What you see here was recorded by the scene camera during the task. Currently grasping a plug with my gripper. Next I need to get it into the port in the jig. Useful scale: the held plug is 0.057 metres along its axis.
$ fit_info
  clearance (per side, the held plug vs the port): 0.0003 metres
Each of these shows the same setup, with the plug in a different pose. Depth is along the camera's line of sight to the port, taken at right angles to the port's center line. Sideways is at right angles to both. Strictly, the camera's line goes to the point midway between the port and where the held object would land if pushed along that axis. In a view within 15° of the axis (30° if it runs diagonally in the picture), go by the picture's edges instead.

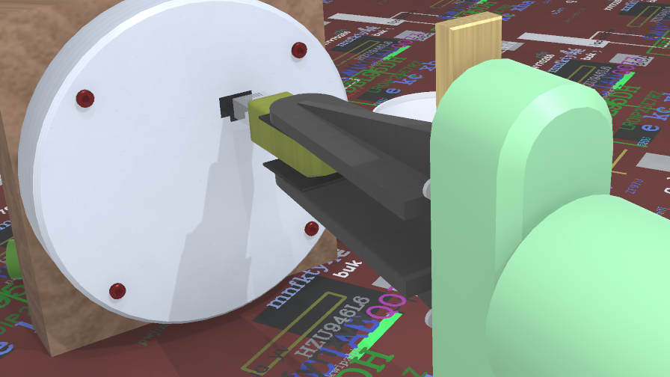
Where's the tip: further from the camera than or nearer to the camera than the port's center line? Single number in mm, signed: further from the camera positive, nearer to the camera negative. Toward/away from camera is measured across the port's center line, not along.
1
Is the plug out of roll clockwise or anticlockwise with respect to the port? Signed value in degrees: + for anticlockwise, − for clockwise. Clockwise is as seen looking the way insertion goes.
0
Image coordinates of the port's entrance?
(236, 104)
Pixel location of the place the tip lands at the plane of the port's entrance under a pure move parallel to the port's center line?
(242, 100)

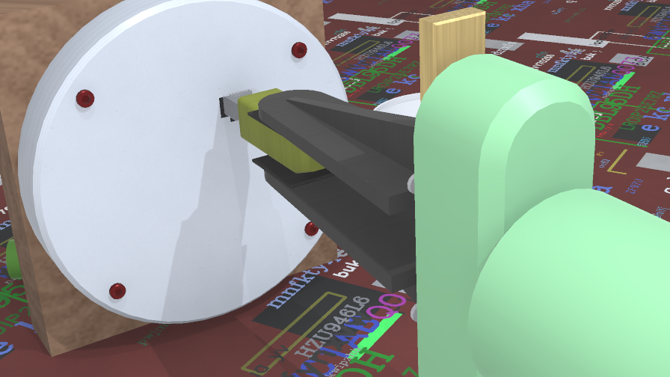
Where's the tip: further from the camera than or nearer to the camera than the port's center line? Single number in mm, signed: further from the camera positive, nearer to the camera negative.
-1
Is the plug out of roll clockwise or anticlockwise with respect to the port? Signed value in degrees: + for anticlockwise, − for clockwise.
0
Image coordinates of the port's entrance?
(236, 104)
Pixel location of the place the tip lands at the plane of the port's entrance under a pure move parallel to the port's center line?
(236, 99)
